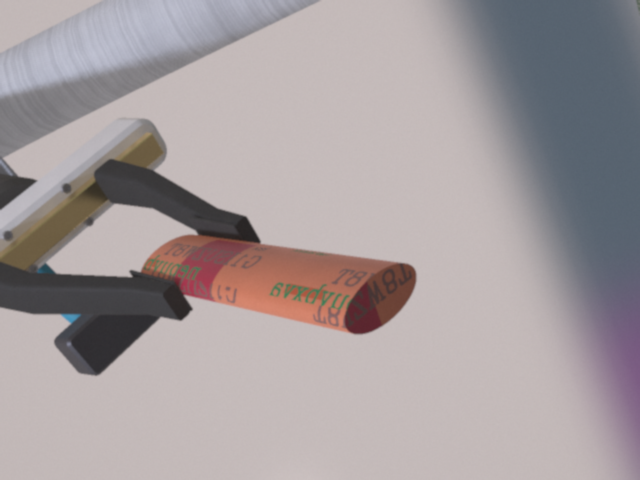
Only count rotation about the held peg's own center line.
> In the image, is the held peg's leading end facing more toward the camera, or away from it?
Toward
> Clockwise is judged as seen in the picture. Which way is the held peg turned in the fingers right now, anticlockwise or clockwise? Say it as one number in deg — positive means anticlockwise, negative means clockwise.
-11
